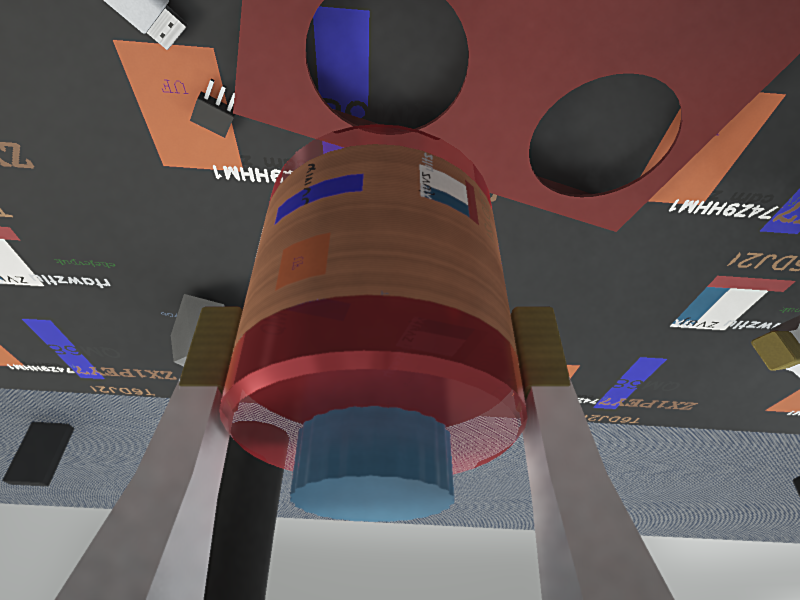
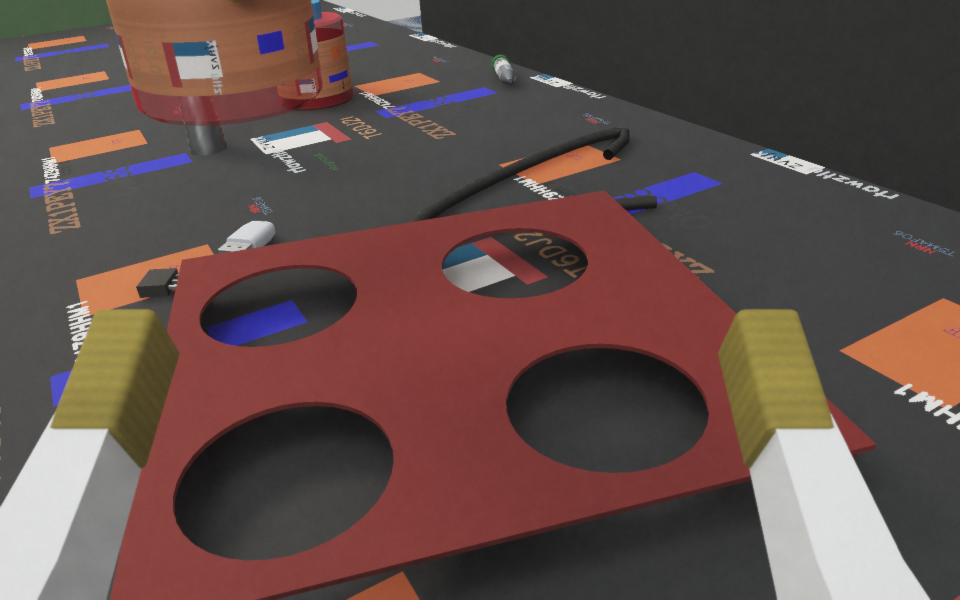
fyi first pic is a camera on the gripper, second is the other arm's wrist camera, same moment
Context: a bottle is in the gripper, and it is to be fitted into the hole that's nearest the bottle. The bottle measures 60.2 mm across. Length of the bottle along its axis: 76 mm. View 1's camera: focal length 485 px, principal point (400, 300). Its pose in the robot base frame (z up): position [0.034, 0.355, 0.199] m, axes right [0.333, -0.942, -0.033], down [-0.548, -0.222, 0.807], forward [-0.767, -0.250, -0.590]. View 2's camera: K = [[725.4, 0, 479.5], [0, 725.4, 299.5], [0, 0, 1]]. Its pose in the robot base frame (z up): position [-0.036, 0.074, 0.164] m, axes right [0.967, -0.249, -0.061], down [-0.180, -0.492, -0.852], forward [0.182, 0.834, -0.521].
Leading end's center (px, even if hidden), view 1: (381, 216)
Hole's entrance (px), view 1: (387, 64)
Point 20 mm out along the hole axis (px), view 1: (384, 94)
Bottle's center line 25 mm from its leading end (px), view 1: (379, 286)
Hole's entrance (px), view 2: (279, 302)
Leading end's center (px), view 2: (233, 98)
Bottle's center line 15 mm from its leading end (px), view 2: (223, 52)
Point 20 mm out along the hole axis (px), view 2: (268, 257)
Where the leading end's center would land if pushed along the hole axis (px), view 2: (282, 304)
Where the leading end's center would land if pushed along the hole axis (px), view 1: (393, 64)

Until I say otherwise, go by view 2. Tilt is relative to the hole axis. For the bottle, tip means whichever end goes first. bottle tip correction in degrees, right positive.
1.7

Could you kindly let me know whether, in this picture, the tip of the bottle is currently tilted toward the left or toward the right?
The tip is tilted toward the left.

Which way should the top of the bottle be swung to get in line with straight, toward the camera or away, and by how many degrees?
Away from the camera, 1.5°

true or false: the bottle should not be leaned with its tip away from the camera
true

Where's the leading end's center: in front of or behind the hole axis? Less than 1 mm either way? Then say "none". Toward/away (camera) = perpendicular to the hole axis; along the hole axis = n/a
In front

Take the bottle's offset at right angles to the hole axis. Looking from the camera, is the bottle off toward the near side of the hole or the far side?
Near side

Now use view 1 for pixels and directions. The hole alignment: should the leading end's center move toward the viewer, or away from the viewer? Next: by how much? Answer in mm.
1 mm away
